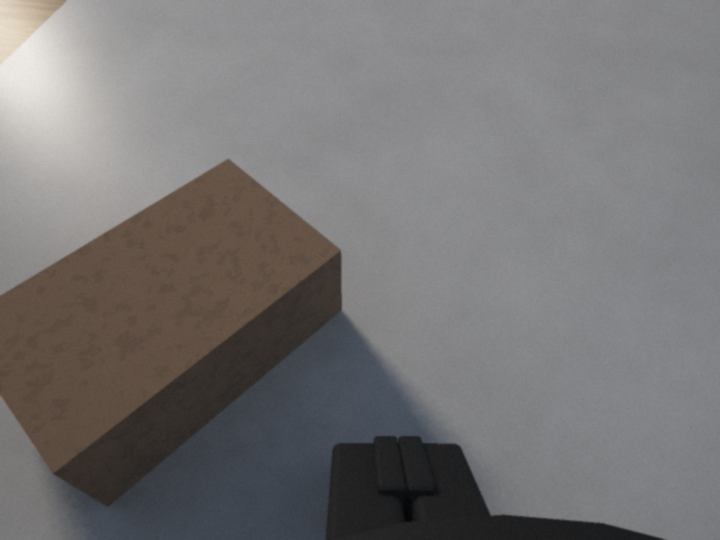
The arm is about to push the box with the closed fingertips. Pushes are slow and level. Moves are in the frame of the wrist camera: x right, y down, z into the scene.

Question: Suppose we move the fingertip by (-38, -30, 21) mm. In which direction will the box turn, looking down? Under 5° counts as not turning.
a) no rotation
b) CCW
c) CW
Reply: b
